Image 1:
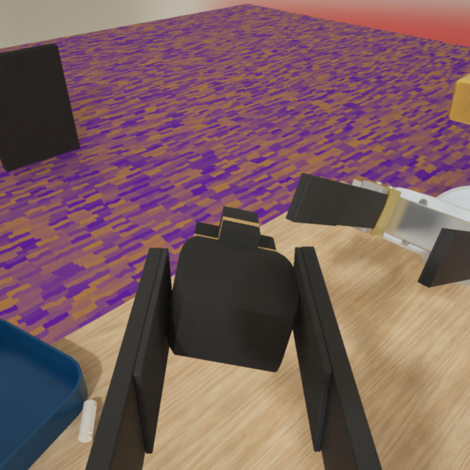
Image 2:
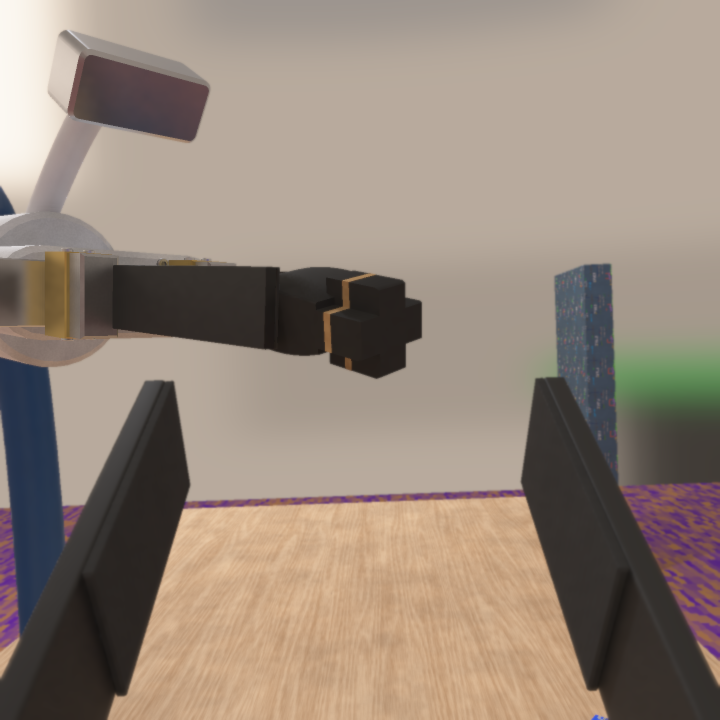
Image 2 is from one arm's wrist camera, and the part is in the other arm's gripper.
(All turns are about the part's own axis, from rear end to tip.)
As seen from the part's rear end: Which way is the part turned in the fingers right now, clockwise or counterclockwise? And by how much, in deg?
clockwise, 13°
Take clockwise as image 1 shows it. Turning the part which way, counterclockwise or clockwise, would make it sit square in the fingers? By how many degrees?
counterclockwise, 13°
